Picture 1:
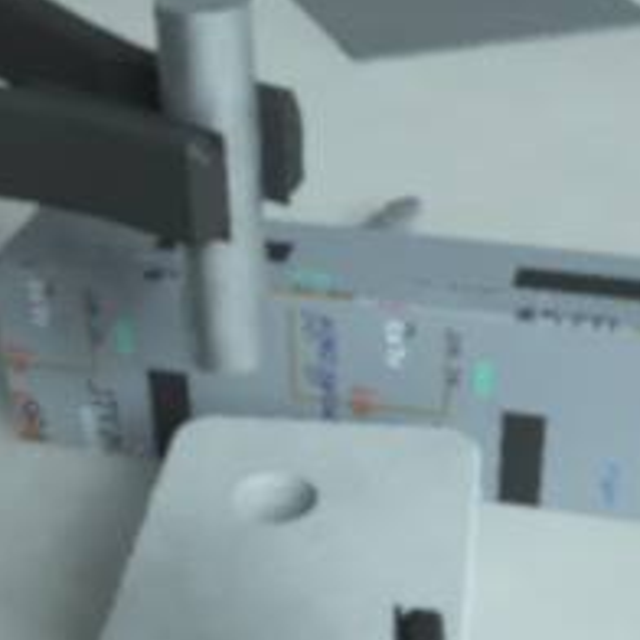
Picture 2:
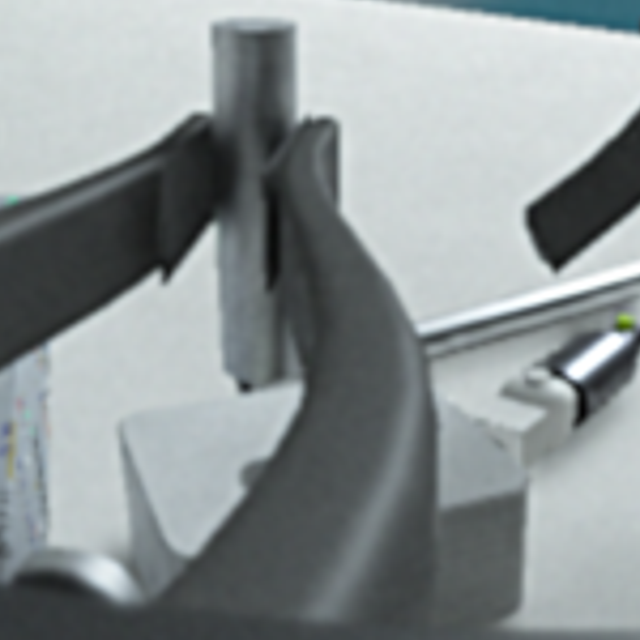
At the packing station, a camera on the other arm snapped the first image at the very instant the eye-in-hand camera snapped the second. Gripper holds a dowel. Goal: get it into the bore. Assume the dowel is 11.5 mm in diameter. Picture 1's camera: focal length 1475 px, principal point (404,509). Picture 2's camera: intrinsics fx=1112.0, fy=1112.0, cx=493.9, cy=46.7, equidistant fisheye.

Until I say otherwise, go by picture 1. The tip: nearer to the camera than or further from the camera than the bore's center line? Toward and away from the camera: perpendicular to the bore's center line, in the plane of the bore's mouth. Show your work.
Picture 1: tip at (228,352), bore at (274,497)
Picture 2: tip at (262,365), bore at (277,475)
Let g be the gap along the axis, d the offset away from picture 1's camera, and s the offset to the right in picture 1
s ≈ -5.1 mm
In picture 1 it looks 20.2 mm out along the axis: 0.8 g + 0.59 d + 0.01 s = 20.2
In picture 2 it looks -1.2 mm across the axis (right is positive): -0.89 d - 0.46 s = -1.2
Solving: g = 22.4 mm, d = 4.0 mm
Final answer: further
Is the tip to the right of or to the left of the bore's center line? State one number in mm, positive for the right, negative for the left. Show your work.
Tip at (228,352), bore at (274,497)
Gap along the axis ≈ 22.1 mm
Pushed straight in, it lands at (238,483)
Its miss has a component of 35.4 px to the left
Scale that way ≈ 6.95 px/mm
Offset = 35.4 / 6.95 = 5.1 mm
Final answer: -5.1
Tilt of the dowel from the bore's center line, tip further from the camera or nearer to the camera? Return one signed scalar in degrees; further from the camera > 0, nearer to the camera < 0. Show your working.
If it were straight, the dowel would be seen about 59° from end-on
It's seen about 59° from end-on
Its upper end leans 59 - 59 = 0°
Final answer: 0
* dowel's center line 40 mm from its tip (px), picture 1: (207,65)
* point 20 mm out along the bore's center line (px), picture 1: (268,379)
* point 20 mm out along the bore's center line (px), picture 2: (271,359)
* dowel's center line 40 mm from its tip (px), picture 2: (254,84)
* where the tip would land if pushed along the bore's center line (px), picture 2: (270,498)
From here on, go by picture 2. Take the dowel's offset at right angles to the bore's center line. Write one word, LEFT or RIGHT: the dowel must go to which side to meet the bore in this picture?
RIGHT
